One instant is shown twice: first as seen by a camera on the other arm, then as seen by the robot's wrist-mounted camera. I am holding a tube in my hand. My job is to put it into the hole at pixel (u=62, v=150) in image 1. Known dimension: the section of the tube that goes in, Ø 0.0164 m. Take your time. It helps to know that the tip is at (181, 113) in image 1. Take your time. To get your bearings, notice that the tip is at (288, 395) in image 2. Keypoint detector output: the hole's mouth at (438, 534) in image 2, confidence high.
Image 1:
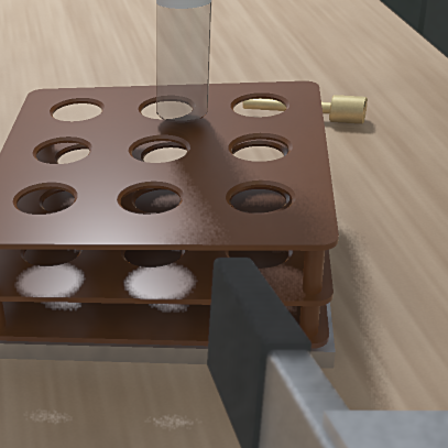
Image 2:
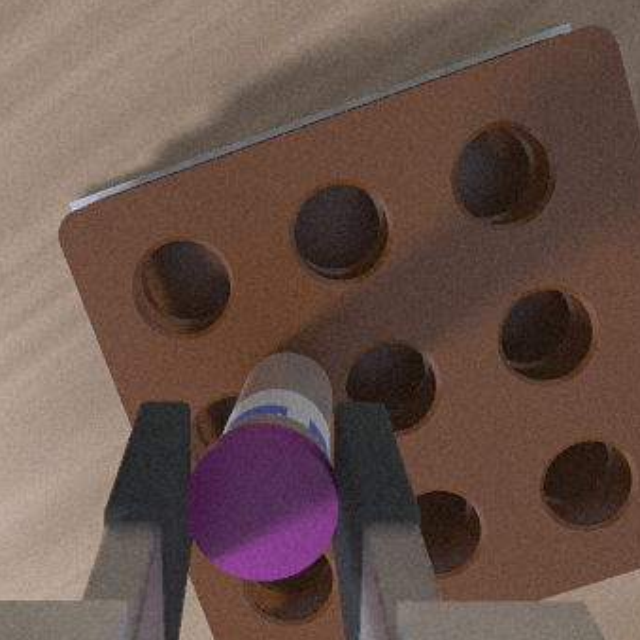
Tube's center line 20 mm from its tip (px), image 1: (182, 51)
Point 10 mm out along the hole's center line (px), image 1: (59, 120)
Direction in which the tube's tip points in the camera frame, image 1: [0.06, 0.83, 0.56]
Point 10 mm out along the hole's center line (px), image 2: (445, 551)
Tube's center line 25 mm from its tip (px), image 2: (280, 426)
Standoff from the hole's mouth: 2.7 mm
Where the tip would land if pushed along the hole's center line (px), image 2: (287, 392)
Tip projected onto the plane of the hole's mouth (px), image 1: (182, 121)
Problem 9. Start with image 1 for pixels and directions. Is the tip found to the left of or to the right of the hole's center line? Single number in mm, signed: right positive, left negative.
38.1
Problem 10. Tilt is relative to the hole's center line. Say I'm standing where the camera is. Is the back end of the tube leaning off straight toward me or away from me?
Away
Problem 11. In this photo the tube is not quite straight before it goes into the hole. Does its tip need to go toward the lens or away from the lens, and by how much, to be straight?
Away from the lens, 3°
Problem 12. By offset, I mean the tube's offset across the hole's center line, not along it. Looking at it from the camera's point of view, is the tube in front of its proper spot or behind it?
behind
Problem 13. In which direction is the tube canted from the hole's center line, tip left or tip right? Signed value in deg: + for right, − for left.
-2
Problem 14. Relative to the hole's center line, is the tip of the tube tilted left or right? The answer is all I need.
Left
